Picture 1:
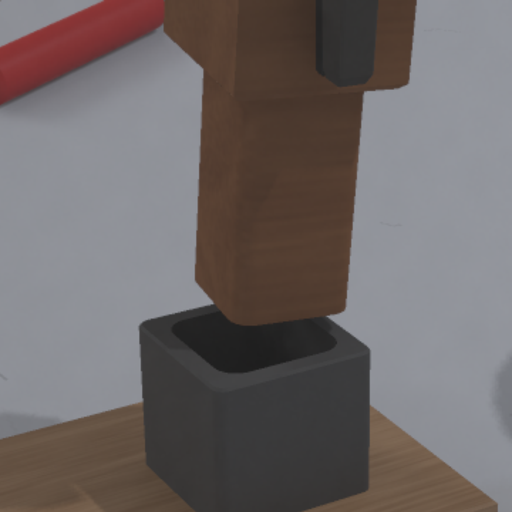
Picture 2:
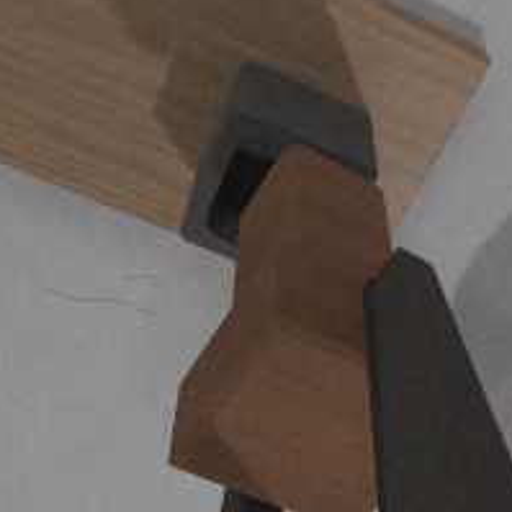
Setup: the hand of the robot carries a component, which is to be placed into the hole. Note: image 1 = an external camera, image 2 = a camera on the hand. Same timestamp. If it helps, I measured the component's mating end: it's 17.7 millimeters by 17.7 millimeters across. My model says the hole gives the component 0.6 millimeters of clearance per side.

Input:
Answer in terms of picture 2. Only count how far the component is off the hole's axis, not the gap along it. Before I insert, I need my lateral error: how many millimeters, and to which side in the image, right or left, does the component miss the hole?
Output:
5.4 mm, right
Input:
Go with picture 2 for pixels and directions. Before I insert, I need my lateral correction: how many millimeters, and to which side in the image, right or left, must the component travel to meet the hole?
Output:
5.4 mm, left
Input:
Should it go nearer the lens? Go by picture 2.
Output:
No
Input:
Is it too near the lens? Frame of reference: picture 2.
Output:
Yes
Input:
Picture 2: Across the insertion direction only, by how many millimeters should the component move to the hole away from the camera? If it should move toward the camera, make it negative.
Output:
+1.5 mm
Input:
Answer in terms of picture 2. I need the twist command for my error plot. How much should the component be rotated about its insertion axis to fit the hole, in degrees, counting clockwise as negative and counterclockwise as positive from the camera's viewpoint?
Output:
6°
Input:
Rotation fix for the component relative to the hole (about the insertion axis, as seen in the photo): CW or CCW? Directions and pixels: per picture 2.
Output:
CCW
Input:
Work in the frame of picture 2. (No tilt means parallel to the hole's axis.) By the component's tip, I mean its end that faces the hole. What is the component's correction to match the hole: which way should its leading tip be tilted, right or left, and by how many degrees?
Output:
Right, 2 degrees
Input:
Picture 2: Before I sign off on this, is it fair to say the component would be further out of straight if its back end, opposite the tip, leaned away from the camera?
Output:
Yes
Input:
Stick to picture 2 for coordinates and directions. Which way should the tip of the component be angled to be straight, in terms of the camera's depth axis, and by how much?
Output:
Away from the camera, 4°
